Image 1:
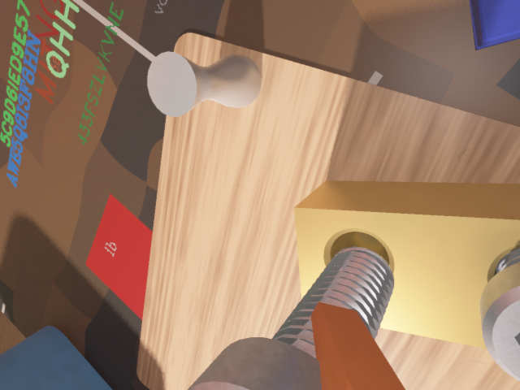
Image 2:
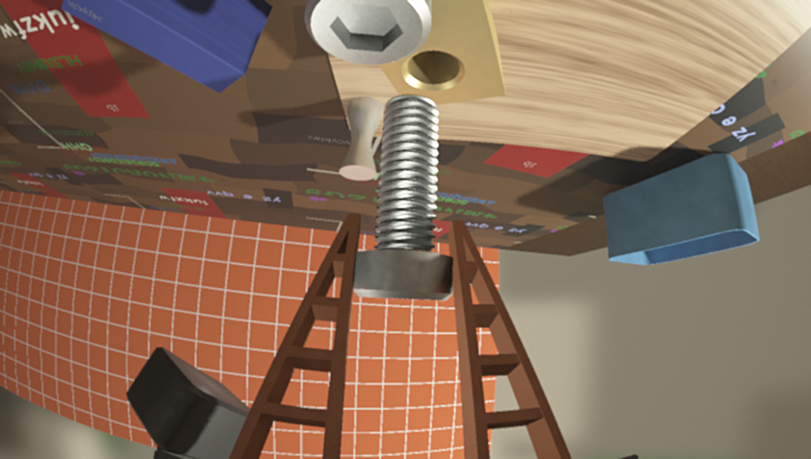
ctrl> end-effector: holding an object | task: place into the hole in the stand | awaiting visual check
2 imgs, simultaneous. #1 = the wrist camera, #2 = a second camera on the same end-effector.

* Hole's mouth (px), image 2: [433, 71]
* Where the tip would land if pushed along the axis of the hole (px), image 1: [374, 246]
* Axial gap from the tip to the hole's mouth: 21 mm
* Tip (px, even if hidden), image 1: [361, 275]
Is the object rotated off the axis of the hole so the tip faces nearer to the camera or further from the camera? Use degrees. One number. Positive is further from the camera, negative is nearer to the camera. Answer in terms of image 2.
-2.1
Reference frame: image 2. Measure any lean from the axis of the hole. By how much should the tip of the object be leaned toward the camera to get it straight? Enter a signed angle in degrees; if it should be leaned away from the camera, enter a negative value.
-2.1°
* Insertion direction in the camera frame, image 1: [0.45, -0.29, 0.84]
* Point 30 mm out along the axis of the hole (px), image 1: [334, 306]
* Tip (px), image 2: [411, 107]
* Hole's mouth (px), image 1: [357, 261]
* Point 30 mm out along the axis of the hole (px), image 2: [433, 134]
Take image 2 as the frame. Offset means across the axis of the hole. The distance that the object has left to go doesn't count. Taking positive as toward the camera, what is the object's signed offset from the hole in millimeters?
+4 mm
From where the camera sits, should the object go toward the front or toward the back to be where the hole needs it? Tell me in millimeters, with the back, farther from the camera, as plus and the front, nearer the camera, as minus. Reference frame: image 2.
+4 mm
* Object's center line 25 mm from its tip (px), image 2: [408, 170]
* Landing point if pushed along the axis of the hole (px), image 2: [413, 65]
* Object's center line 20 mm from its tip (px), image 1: [341, 311]
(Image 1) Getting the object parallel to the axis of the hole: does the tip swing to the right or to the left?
Left
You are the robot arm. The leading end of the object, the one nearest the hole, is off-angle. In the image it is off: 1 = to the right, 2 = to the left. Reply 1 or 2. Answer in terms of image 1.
1
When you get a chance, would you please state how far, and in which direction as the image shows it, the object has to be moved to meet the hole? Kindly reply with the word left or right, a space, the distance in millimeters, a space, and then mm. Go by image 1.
left 3 mm
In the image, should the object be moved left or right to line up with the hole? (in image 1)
Left
